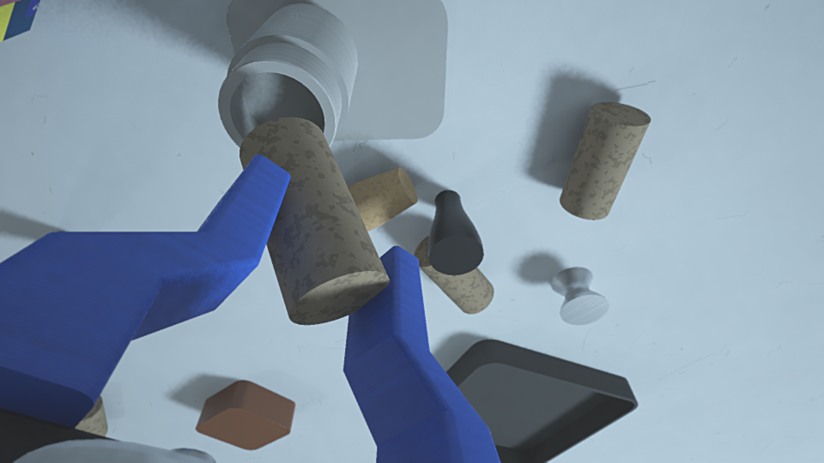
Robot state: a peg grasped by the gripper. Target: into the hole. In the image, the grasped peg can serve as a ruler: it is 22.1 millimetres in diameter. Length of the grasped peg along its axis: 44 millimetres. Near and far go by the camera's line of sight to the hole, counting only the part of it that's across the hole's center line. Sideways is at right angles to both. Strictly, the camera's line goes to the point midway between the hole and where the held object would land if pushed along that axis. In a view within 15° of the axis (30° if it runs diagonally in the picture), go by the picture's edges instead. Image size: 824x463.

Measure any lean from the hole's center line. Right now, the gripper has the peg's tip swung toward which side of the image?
Left
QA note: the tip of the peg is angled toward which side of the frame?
Left
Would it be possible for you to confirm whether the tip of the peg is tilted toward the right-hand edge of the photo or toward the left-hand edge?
It is tilted toward the left-hand edge.
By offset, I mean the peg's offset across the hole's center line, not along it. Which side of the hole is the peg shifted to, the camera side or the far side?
The far side, 1 mm.
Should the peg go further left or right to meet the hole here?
left
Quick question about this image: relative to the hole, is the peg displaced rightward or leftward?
It's displaced rightward.
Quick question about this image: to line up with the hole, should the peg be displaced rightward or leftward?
It should be displaced leftward.
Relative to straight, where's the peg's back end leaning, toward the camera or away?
It's leaning away from the camera.
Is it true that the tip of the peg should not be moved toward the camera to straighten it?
Yes
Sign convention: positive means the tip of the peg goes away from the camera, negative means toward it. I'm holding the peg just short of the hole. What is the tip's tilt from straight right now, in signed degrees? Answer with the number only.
-4.6
